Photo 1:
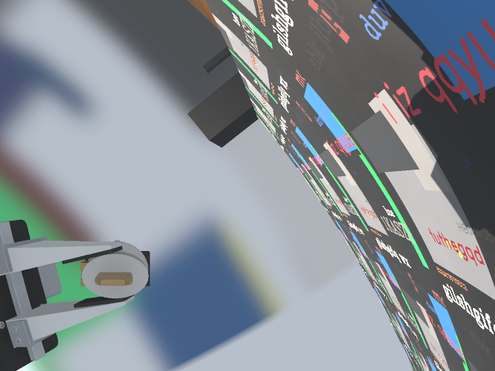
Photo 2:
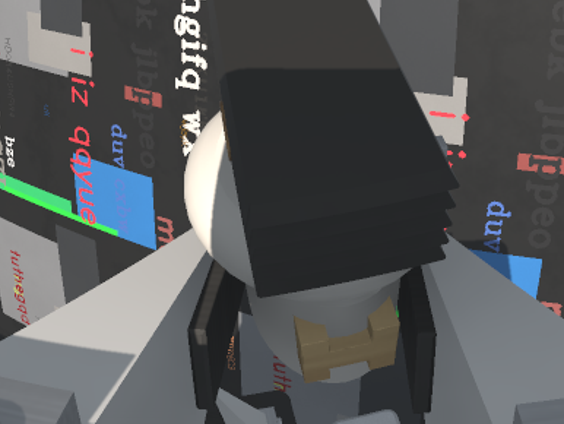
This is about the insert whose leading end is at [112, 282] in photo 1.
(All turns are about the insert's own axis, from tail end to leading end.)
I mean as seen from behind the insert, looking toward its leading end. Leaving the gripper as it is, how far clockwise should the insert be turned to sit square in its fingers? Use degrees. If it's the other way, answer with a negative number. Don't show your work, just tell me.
+14
